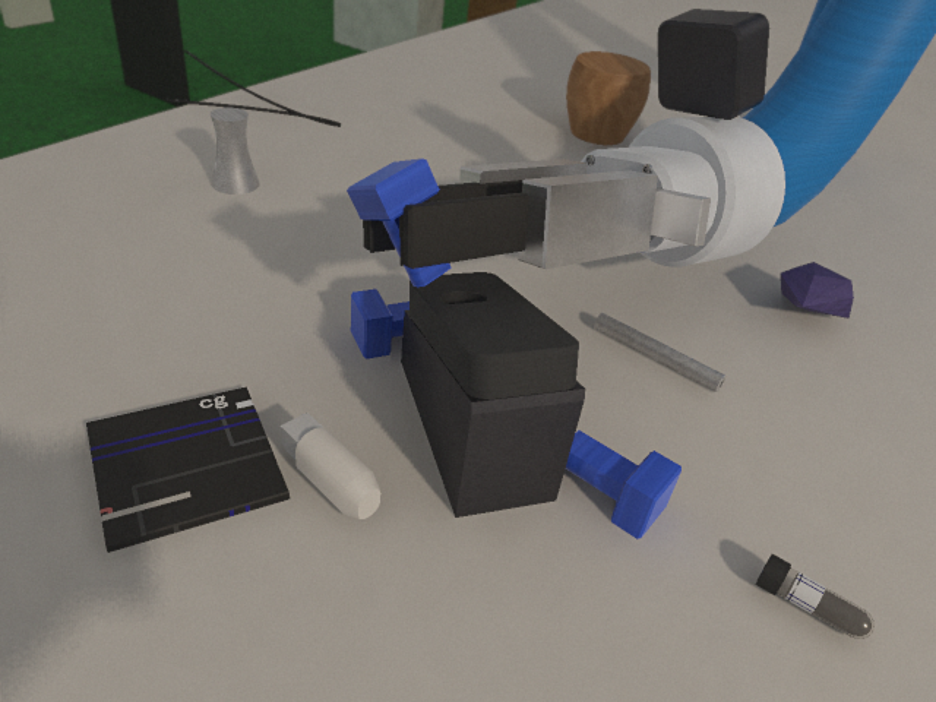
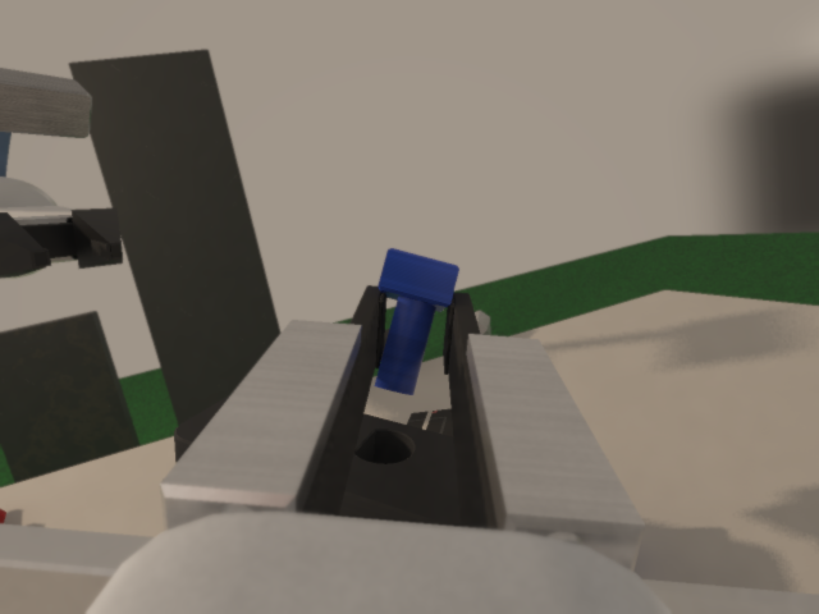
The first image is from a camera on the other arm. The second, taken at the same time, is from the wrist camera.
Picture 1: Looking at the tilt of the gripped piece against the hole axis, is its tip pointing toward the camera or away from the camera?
Away
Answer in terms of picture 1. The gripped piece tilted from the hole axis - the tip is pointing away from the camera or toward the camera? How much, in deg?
Away, 4 degrees
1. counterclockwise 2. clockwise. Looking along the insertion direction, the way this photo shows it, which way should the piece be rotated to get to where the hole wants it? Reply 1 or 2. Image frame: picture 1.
2
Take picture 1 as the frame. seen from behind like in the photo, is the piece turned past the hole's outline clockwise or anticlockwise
anticlockwise
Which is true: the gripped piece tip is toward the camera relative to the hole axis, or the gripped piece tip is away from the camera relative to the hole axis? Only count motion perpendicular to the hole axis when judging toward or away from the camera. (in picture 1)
Toward
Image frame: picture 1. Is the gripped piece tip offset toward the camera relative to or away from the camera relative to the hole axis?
Toward
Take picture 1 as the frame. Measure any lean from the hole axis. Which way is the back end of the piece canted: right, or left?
It's canted left.
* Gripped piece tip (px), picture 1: [431, 276]
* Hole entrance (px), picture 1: [463, 298]
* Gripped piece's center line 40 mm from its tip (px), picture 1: [387, 178]
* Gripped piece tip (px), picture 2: [389, 388]
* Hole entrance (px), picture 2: [382, 445]
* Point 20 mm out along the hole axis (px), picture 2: [387, 383]
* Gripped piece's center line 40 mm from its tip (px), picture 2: [421, 267]
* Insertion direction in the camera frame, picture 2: [-0.07, 0.95, 0.29]
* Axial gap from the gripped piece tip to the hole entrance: 11.3 mm
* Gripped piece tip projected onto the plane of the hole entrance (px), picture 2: [386, 420]
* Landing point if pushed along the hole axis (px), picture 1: [431, 304]
